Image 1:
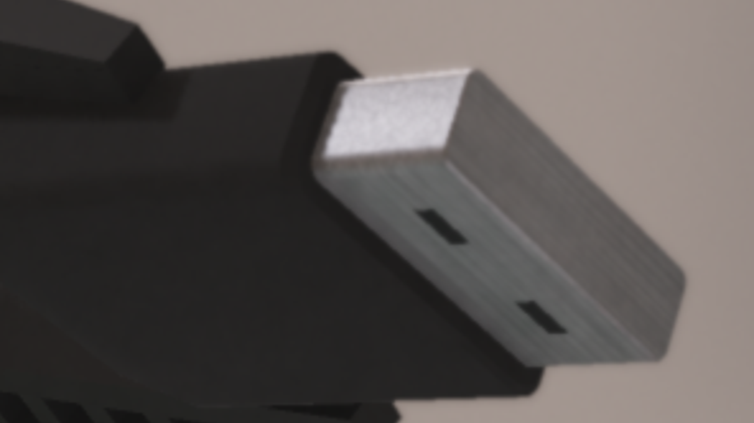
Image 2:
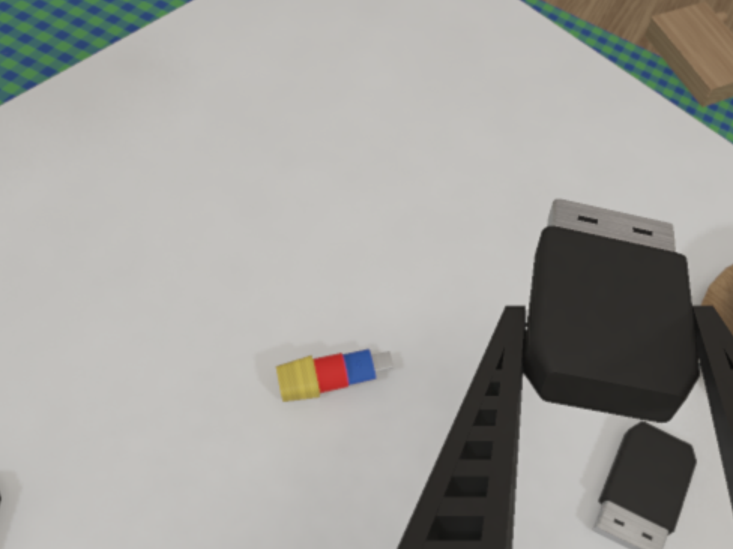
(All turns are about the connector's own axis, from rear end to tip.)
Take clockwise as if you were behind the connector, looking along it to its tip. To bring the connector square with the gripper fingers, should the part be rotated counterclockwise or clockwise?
counterclockwise
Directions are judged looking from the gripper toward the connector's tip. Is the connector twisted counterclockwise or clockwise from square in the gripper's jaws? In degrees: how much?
14° clockwise
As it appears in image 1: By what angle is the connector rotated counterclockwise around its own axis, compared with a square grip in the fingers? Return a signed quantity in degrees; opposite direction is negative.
+14
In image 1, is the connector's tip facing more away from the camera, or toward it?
toward
